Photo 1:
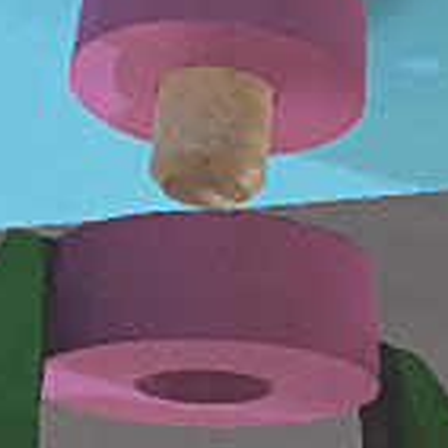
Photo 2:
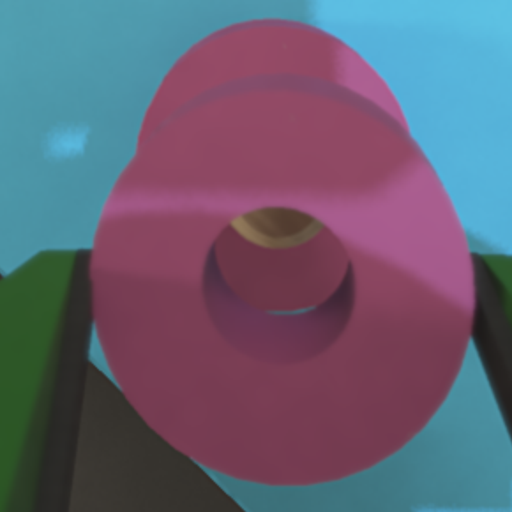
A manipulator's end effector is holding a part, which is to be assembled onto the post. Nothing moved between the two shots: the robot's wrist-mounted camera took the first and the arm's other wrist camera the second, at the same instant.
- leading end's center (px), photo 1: [208, 266]
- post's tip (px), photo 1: [205, 191]
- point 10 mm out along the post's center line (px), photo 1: [195, 290]
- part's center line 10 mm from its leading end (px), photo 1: [204, 376]
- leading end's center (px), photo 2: [282, 244]
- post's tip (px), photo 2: [278, 192]
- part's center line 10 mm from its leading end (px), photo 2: [278, 280]
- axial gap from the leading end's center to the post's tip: 8.5 mm
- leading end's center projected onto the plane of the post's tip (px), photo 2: [278, 219]
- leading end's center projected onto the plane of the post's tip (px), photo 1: [216, 183]

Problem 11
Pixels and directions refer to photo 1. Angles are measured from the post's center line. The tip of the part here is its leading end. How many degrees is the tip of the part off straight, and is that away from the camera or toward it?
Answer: 2°, toward the camera

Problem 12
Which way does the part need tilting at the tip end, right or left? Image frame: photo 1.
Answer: Right

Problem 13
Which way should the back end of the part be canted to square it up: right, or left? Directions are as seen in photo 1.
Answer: It should be canted left.

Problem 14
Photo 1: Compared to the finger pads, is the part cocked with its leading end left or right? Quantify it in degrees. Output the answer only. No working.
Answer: 8° left

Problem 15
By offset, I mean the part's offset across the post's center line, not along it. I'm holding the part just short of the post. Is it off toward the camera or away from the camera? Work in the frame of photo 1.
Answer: It's off toward the camera.

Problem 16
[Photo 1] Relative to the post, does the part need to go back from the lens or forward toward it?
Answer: Back from the lens, 2.6 mm.

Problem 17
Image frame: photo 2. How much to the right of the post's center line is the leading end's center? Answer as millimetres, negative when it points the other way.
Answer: -0.4
